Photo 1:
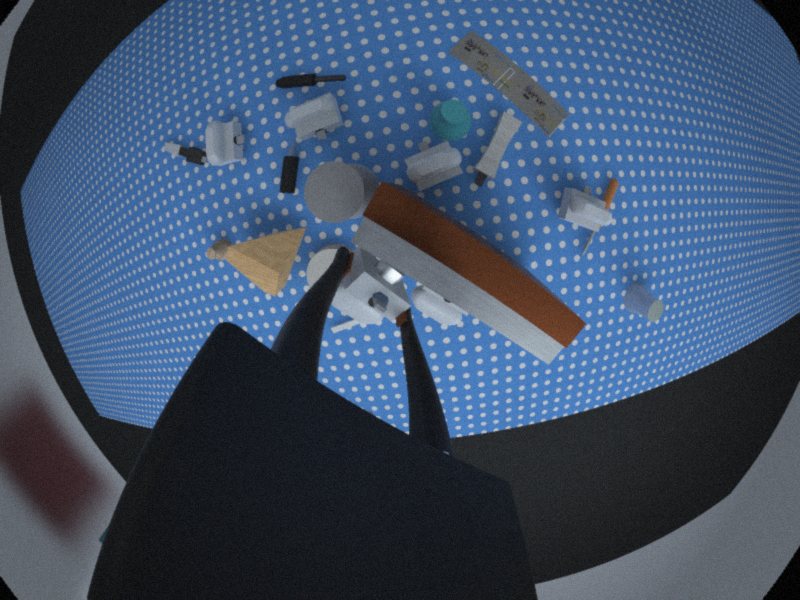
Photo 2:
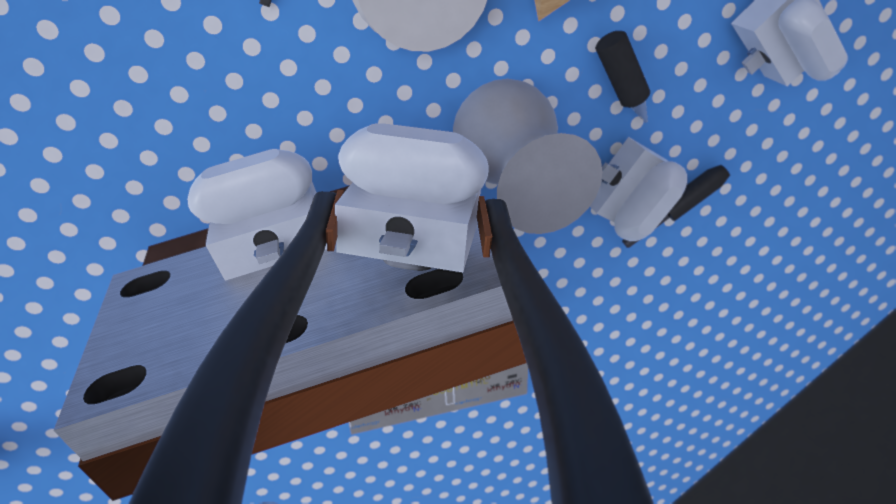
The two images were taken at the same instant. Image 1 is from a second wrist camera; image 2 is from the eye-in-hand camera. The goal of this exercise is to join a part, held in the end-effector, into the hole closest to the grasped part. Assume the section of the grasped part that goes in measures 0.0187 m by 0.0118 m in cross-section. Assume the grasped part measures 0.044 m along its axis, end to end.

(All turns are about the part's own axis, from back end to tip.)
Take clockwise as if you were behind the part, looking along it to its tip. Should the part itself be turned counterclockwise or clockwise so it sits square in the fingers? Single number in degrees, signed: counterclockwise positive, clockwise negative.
+12.5
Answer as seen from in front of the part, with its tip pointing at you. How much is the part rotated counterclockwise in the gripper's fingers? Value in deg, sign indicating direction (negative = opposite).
+12.5
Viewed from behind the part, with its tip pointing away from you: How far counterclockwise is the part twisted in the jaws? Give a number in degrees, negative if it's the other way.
-12.5
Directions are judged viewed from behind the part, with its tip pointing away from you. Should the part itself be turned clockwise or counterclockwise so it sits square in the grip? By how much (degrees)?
12.5° counterclockwise
